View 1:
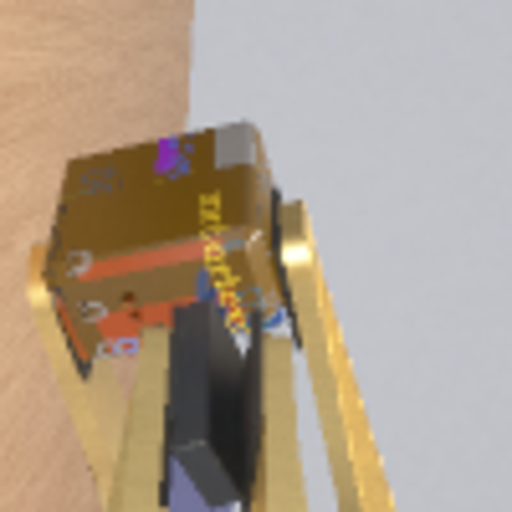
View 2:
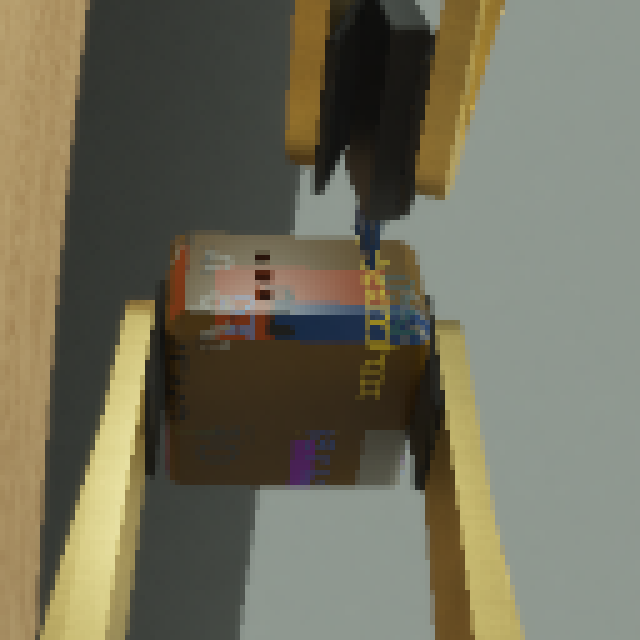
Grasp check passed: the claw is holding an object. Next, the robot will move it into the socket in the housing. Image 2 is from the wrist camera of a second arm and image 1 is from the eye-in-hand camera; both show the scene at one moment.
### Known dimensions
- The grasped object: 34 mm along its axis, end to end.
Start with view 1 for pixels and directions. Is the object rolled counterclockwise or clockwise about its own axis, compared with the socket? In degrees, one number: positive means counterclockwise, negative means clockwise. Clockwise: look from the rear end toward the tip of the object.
+8
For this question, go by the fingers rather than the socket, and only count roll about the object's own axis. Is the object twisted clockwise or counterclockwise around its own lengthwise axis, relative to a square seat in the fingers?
Counterclockwise
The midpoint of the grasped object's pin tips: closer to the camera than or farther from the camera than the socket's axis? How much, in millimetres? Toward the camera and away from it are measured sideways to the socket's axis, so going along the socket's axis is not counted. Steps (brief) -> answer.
View 1: tip at [213, 289], socket at [135, 316]
View 2: tip at [364, 249], socket at [263, 275]
Let g be the gap along the axis, d the offset away from view 1's camera, and s the offset to the right in view 1
s ≈ 10.7 mm
In view 1 it looks -4.9 mm out along the axis: 0.66 g + 0.75 d - 0.04 s = -4.9
In view 2 it looks 4.3 mm out along the axis: 0.76 g - 0.63 d - 0.18 s = 4.3
Solving: g = 1.9 mm, d = -7.6 mm
=> Closer, 7.6 mm
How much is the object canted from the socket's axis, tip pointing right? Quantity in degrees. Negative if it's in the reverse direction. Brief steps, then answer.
Tip at [213, 289]
30 mm back along its center line: [208, 449]
If it were straight, that would be at [208, 449]
The difference has a component of 0.0 px left
At about 8.37 px/mm, that's 0.0 / 8.37 = 0.0 mm
Its rear end leans asin(0.0 / 30) = 0° that way
=> 0
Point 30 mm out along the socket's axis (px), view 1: [119, 473]
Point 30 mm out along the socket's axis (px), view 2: [279, 63]
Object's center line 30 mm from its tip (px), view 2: [394, 39]
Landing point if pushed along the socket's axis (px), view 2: [362, 260]
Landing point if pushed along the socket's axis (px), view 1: [214, 281]
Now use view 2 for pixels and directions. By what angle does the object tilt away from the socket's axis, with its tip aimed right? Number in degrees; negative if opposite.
0
